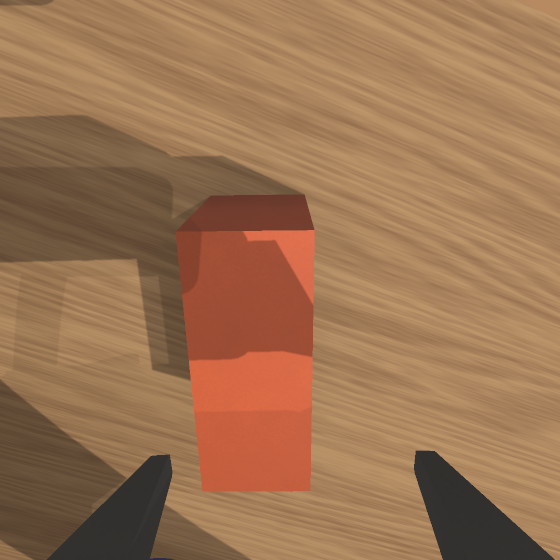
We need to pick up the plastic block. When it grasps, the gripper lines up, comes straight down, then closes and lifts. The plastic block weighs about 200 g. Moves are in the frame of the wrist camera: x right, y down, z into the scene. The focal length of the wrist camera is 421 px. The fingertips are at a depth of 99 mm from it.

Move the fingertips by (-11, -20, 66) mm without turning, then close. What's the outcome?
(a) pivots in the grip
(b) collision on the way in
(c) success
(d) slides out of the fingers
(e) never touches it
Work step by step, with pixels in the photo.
Open fingertips: (187, 339) and (333, 336)
Their height above the table: 28 mm
Way in: clear.
The fingers overlap it by 33 mm from their tips.
Width at the pads: 37 mm
Once gripped, the pads press on it head-on.
Weight: about 200 g
Center of mass: (257, 332), 4 mm horizontally from the middle of where it's gripped
The pads can hold that.
Answer: c
